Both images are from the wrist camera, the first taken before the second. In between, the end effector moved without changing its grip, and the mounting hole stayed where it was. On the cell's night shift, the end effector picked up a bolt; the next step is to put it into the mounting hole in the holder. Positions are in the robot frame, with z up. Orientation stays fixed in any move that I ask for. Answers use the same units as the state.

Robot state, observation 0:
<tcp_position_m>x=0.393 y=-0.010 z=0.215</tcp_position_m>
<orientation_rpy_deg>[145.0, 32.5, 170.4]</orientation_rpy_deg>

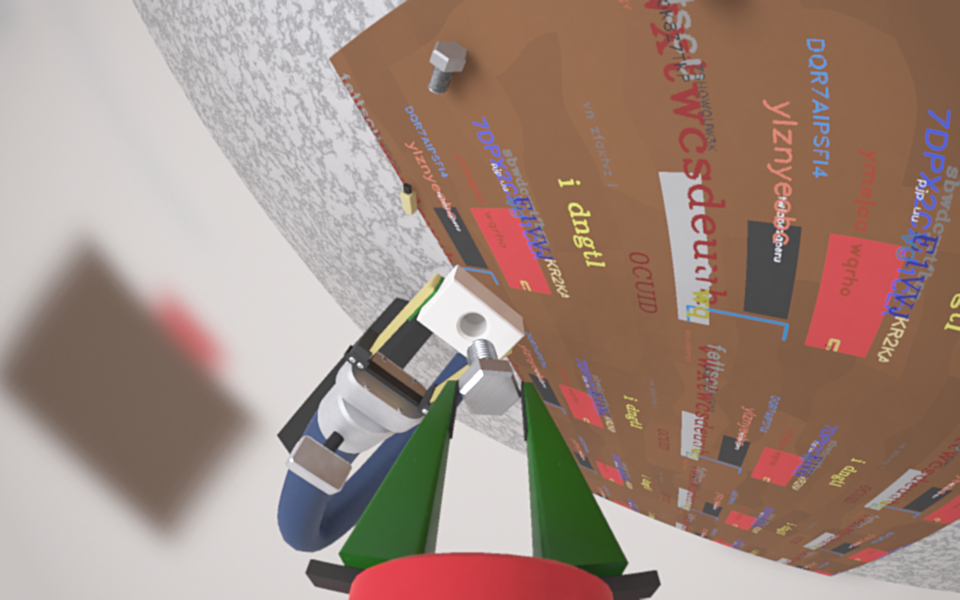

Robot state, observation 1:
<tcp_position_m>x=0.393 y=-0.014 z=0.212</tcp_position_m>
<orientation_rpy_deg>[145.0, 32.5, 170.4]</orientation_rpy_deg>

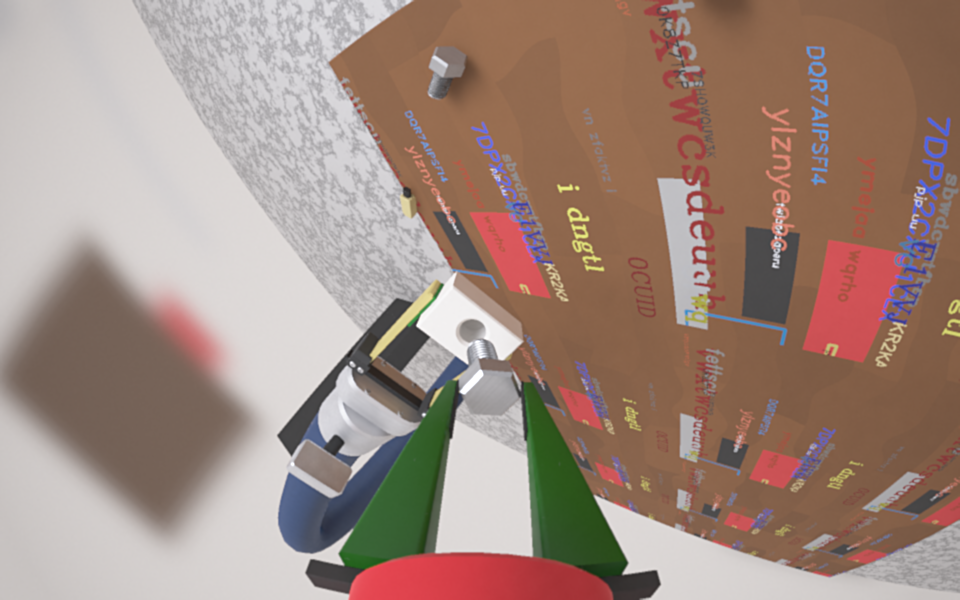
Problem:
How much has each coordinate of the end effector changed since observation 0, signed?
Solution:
x=0.000 y=-0.004 z=-0.003
